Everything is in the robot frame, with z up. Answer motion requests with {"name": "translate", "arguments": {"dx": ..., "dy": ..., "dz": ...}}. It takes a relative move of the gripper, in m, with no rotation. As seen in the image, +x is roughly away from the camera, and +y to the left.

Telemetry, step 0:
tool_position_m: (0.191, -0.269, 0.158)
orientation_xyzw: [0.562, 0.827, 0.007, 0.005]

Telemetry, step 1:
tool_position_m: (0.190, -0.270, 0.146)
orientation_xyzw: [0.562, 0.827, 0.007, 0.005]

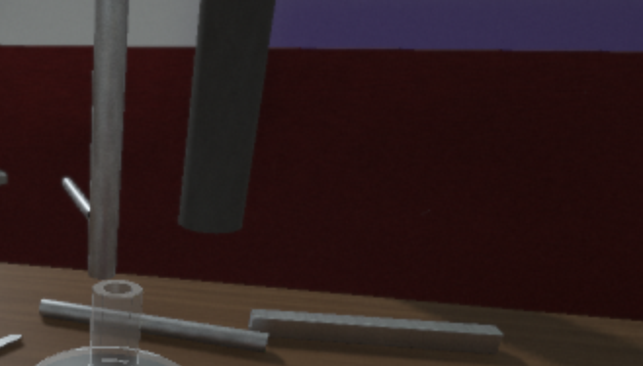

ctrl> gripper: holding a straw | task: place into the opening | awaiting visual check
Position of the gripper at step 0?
(0.191, -0.269, 0.158)

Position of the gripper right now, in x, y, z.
(0.190, -0.270, 0.146)
